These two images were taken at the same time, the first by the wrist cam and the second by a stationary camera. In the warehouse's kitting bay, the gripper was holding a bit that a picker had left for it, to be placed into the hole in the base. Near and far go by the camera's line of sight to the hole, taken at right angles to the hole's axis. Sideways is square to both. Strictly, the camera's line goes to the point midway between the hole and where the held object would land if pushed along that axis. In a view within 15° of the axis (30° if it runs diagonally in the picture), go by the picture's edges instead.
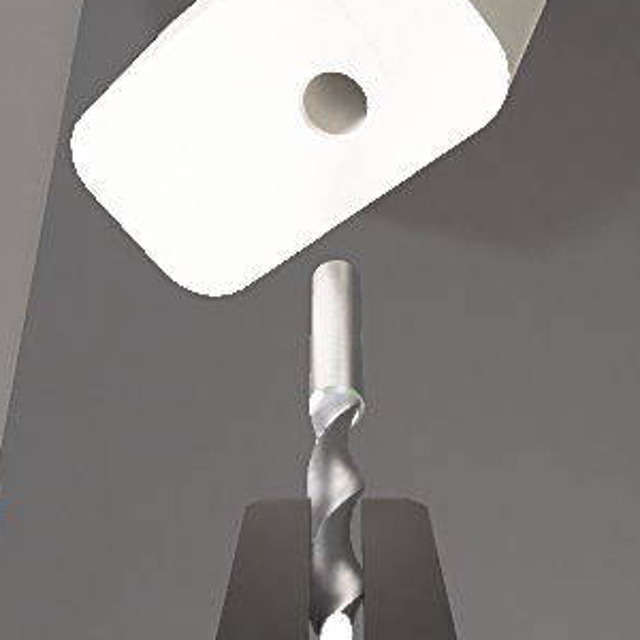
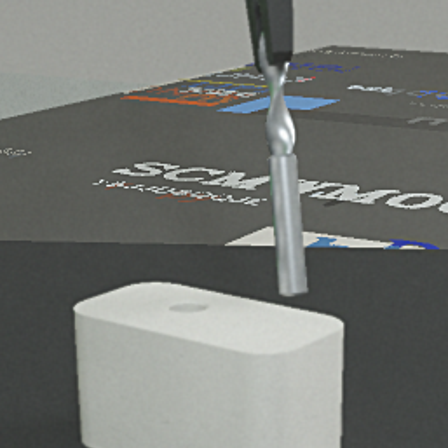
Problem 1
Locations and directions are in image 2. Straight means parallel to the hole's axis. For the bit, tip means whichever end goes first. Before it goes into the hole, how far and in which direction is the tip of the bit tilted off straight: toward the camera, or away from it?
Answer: 15° toward the camera
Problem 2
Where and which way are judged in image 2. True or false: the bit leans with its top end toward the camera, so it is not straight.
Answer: False
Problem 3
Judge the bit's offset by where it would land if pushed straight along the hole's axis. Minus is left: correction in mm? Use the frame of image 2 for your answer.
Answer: -22.8 mm
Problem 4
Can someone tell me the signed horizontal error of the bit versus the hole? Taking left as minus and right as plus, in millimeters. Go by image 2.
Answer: +22.8 mm
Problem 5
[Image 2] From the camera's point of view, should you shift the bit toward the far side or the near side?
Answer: The near side
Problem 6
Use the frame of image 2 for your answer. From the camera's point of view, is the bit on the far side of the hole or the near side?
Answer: The far side
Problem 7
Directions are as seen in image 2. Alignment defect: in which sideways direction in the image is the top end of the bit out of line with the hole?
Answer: Left
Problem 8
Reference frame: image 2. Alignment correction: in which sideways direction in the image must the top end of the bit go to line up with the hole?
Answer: Right
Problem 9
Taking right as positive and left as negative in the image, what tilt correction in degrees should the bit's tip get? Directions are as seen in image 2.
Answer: -5°
